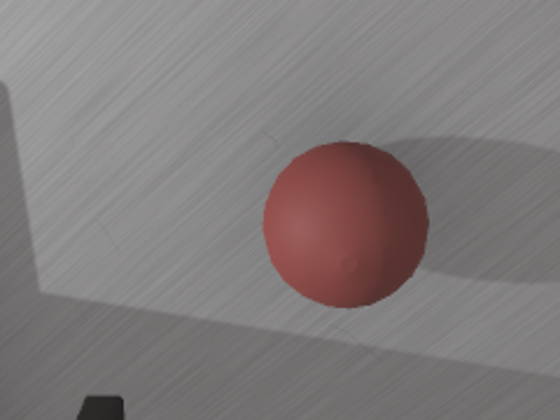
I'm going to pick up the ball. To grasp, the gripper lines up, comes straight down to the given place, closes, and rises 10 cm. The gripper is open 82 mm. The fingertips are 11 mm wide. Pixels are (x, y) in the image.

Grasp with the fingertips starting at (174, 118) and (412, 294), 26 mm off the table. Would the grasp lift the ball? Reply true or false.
true
